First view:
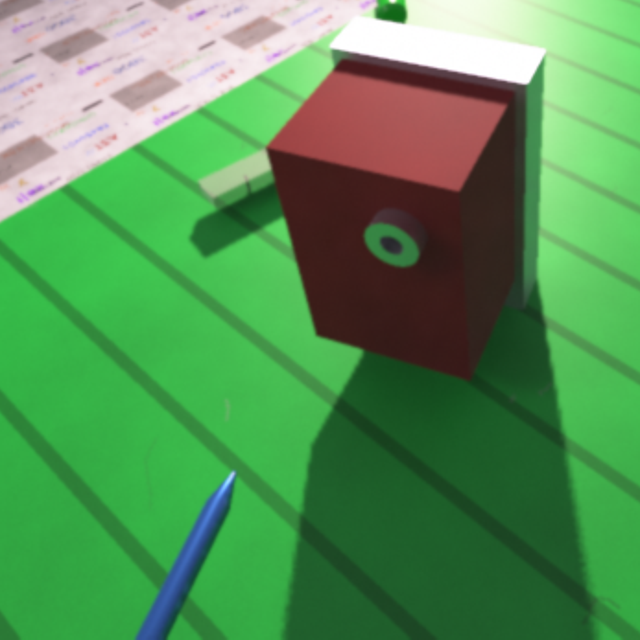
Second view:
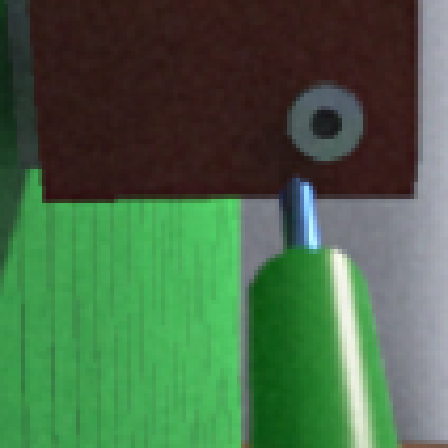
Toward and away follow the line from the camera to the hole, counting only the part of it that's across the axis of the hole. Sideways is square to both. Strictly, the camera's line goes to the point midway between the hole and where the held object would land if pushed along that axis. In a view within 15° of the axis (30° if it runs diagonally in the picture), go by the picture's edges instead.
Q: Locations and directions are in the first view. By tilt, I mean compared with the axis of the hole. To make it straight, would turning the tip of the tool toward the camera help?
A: Yes
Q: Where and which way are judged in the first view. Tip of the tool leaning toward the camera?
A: No
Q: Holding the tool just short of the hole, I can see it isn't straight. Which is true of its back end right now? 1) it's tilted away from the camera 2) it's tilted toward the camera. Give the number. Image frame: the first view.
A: 2
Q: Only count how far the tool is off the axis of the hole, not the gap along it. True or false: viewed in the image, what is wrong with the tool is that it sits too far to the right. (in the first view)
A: False
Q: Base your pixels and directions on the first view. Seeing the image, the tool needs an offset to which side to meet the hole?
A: The right
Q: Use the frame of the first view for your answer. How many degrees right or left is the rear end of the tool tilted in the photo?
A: 5.2° right.
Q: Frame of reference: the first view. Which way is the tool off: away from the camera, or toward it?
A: away
